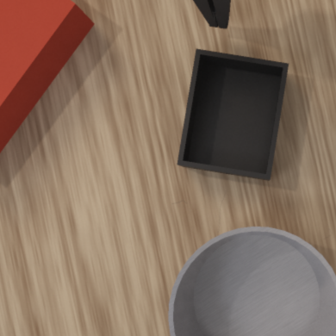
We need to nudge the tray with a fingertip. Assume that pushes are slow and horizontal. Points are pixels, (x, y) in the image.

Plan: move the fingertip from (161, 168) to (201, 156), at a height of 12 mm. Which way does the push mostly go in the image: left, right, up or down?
right

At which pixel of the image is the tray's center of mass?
(234, 117)

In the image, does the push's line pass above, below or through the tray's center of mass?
Below it

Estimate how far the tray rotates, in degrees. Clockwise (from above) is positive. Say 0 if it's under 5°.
-18
